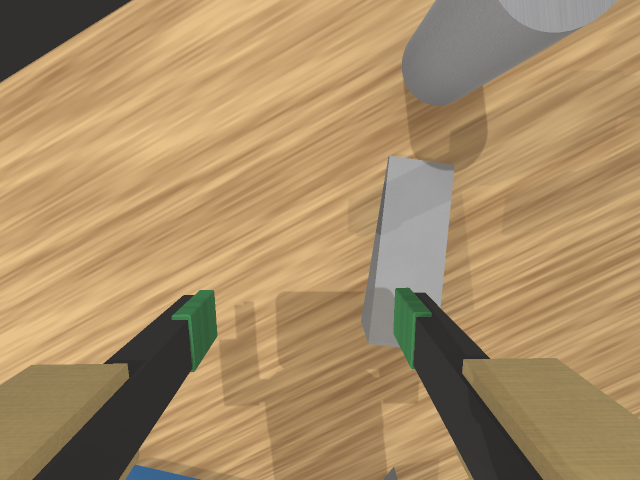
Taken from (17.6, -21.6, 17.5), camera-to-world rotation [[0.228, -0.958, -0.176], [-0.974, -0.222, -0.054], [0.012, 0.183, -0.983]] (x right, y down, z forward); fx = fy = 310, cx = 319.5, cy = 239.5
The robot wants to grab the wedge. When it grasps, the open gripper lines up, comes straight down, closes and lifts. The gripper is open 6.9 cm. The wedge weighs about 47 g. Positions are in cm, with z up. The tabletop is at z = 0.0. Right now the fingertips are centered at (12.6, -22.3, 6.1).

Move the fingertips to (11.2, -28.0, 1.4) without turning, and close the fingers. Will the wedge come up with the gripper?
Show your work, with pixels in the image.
Open fingertips: (340, 323) and (463, 321)
Their height above the table: 1.4 cm
Way in: clear.
The fingers overlap it by 1.2 cm from their tips.
Width at the pads: 3.7 cm
Once gripped, the pads press on it head-on.
Weight: about 47 g
Center of mass: (404, 272), 2.9 cm horizontally from the middle of where it's gripped
The pads can hold that.
Answer: Yes.

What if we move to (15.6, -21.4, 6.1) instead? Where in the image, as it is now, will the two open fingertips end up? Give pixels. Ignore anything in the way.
(205, 233) and (392, 232)

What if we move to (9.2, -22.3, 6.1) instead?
(202, 391) and (371, 388)
